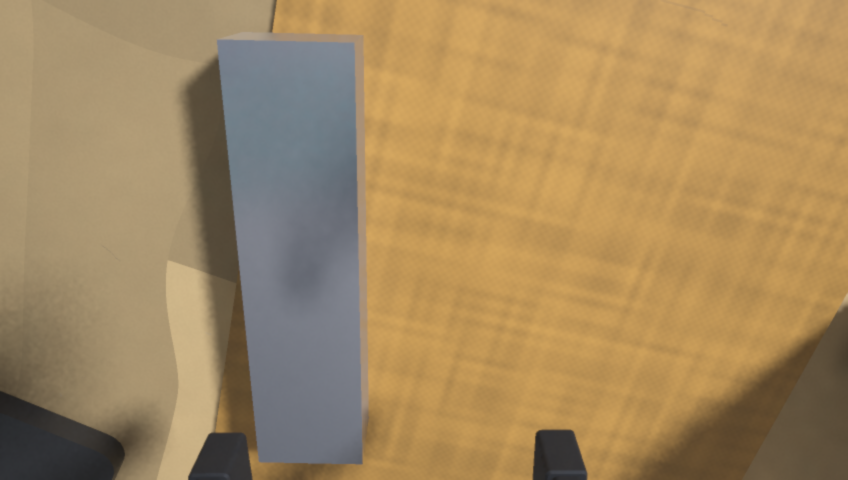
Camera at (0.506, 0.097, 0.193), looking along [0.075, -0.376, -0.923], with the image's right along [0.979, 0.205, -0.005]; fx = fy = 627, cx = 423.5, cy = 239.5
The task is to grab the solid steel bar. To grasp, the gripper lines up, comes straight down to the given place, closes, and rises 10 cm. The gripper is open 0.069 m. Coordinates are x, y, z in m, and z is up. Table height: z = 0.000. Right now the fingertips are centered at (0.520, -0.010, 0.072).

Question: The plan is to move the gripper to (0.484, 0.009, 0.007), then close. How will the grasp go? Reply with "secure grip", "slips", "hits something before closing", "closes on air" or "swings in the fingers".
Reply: secure grip

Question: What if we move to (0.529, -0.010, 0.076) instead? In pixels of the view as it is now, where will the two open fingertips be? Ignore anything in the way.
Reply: (283, 477) and (573, 475)

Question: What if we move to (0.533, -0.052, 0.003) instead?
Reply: (322, 422) and (508, 420)
